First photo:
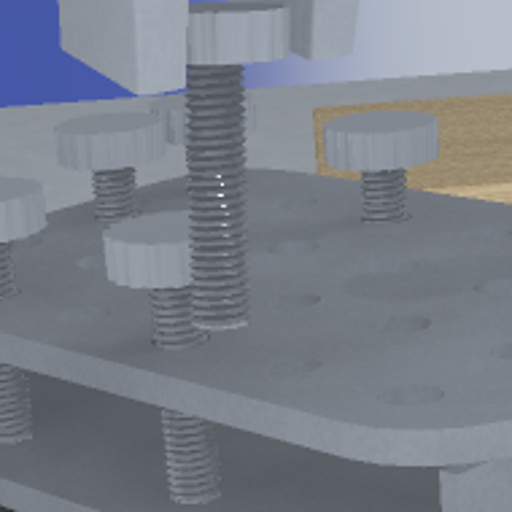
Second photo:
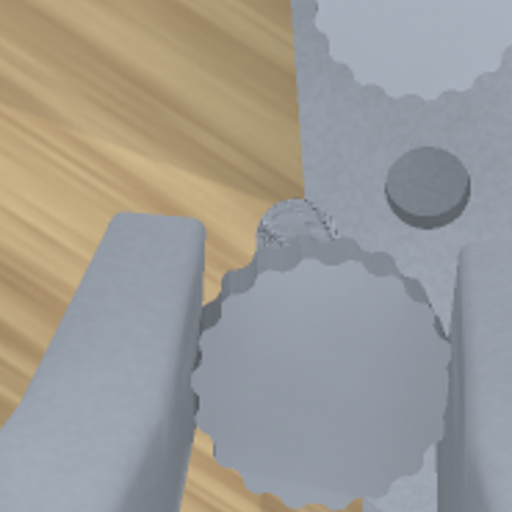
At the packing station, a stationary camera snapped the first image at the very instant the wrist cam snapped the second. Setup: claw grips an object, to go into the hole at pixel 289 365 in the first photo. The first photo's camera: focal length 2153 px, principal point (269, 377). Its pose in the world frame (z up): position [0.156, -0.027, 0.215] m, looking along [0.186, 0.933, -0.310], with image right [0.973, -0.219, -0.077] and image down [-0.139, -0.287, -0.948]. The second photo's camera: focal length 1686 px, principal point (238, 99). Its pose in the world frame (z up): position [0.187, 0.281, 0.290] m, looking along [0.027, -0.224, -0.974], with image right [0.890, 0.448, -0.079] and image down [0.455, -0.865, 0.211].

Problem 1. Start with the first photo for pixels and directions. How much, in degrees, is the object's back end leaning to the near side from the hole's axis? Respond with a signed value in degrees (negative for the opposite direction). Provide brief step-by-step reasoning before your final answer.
If it were straight, the object would be seen about 73° from end-on
It's seen about 78° from end-on
Its back end leans 78 - 73 = 5° to the far side, so its tip points to the near side
So: -5
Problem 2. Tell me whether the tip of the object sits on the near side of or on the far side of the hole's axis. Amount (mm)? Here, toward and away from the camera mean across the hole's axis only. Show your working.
The first photo: tip at (221, 323), hole at (289, 365)
The second photo: tip at (295, 236), hole at (427, 188)
Let g be the gap along the axis, d the offset away from the first photo's camera, and s the offset to the right in the first photo
s ≈ -8.6 mm
In the first photo it looks 6.1 mm out along the axis: 0.95 g + 0.31 d = 6.1
In the second photo it looks 3.2 mm out along the axis: 0.26 g - 0.68 d + 0.69 s = 3.2
Solving: g = 9.6 mm, d = -9.8 mm
So: 9.8 mm to the near side
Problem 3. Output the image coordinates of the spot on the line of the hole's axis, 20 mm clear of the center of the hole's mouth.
(278, 222)
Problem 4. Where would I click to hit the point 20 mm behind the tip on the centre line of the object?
(216, 170)
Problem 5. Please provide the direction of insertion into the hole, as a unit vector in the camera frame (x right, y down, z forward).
[0.08, 0.95, 0.31]
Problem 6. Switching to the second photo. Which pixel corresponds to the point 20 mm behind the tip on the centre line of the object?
(307, 300)
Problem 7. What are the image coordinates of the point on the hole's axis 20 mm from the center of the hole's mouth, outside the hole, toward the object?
(434, 247)
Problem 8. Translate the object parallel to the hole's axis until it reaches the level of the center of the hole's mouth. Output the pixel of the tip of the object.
(300, 209)
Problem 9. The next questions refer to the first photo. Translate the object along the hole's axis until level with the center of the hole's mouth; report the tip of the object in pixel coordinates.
(227, 393)
